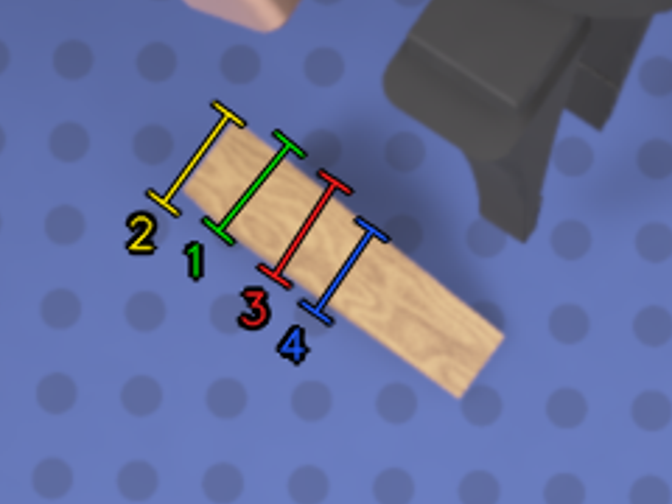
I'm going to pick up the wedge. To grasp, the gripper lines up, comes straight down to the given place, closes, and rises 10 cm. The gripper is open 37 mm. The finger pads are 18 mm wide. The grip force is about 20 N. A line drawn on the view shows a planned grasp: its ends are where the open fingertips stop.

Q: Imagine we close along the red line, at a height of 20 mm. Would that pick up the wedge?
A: Yes
